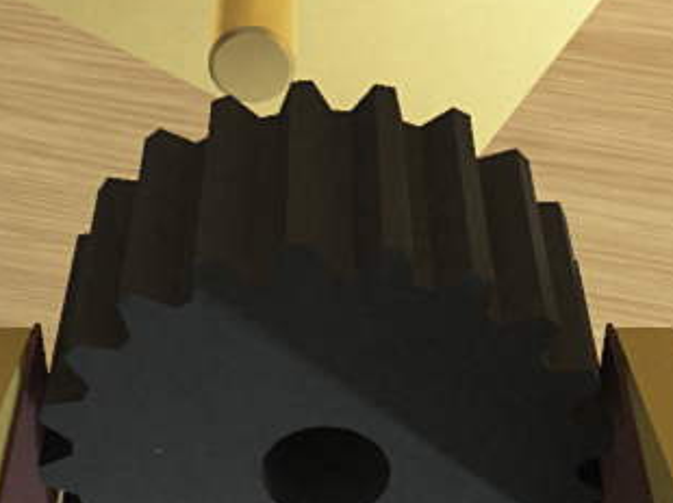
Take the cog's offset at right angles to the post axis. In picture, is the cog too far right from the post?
Yes
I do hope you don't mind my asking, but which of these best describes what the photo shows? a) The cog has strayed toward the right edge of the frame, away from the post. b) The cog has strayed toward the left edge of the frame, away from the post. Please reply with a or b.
a
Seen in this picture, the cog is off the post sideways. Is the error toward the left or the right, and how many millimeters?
Toward the right, 8.5 mm
